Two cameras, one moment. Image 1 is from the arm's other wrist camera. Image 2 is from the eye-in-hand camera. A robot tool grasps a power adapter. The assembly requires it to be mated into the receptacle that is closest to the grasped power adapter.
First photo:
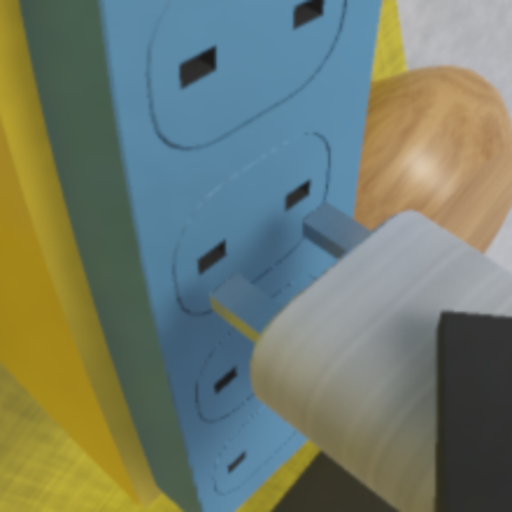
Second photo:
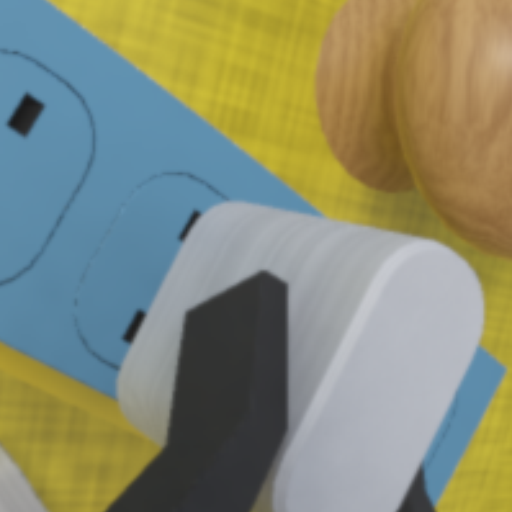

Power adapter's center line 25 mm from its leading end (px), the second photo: (232, 334)
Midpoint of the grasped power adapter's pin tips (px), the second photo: (161, 303)
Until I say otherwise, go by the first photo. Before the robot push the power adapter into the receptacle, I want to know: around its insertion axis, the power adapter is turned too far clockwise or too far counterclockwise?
Too far counterclockwise
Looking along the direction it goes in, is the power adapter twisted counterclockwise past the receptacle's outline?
Yes.
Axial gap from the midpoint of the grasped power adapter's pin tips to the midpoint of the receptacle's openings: 8.5 mm
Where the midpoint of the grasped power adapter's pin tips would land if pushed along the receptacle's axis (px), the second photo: (140, 293)
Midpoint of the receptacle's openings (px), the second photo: (166, 278)
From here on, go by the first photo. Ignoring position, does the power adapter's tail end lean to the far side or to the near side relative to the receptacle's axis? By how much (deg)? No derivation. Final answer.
2° to the near side
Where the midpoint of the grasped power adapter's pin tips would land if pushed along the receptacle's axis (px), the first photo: (235, 227)
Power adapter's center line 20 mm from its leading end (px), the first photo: (355, 313)
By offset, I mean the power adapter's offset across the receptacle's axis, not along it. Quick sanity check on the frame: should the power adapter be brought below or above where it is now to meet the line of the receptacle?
Above
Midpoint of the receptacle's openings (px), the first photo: (256, 224)
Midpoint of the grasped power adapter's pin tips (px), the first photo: (268, 251)
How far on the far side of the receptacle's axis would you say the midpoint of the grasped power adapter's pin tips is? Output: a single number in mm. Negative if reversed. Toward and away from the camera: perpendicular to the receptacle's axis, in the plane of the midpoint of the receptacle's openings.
-5.5
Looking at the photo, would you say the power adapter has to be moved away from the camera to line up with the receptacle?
Yes
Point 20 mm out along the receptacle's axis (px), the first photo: (336, 283)
